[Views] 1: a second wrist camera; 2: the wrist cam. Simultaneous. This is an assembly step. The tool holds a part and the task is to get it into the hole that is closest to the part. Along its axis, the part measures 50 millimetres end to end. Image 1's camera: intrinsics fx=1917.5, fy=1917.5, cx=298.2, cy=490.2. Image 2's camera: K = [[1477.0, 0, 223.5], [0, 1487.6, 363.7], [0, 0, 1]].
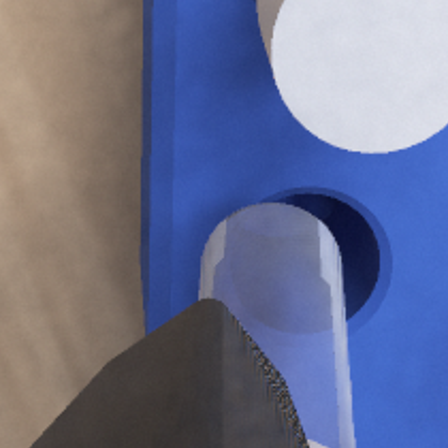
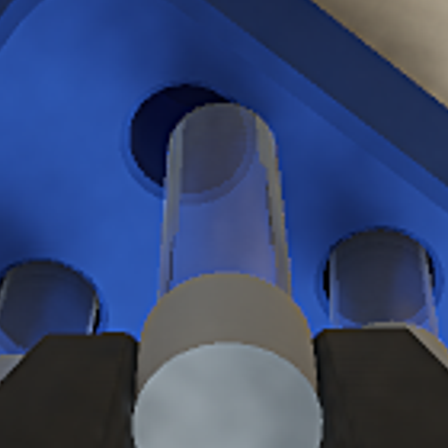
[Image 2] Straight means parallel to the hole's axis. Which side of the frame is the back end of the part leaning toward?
Right
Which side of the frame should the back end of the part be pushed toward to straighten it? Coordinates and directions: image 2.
Left
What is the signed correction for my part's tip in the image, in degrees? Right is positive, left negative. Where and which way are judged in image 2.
2°
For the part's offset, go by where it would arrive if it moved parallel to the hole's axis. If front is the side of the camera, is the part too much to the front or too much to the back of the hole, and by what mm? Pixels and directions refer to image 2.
Too much to the front, 2 mm.
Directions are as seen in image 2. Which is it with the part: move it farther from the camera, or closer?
Move it farther from the camera, 2 mm.
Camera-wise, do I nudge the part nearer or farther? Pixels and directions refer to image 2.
farther
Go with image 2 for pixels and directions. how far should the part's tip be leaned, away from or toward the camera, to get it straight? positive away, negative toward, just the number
-5°
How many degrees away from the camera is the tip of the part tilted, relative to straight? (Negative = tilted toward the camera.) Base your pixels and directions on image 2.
5°
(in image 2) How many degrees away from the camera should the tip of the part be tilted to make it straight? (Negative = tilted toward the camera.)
-5°
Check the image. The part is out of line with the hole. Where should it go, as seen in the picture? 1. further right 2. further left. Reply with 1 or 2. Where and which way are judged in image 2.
2
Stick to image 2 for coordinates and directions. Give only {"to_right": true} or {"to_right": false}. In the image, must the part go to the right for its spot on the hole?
{"to_right": false}
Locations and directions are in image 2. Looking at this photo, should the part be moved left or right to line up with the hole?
It should be moved left.
